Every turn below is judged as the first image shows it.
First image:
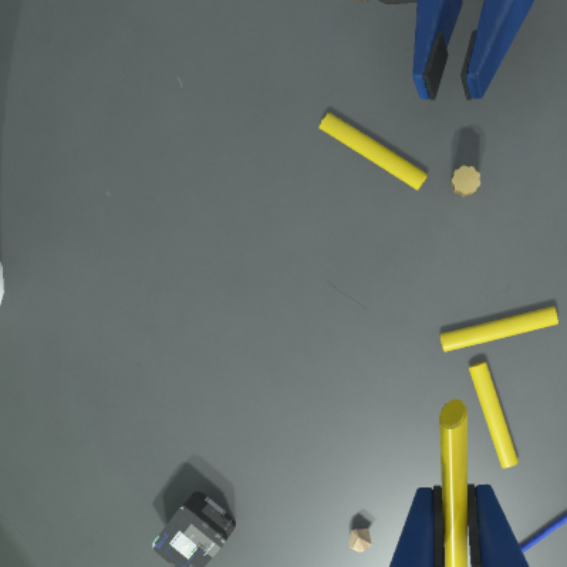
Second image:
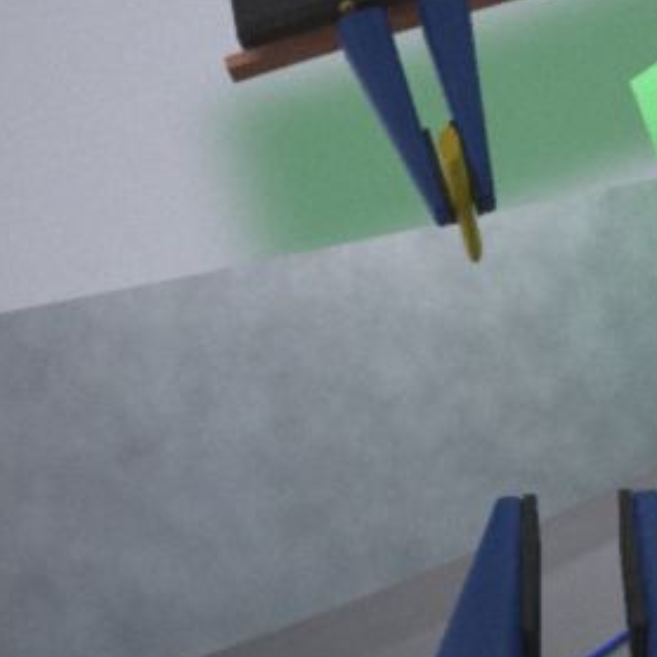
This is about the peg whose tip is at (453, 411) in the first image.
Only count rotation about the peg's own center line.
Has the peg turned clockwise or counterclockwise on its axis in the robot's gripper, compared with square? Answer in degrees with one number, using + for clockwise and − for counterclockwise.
10.9

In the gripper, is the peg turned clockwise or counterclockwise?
clockwise
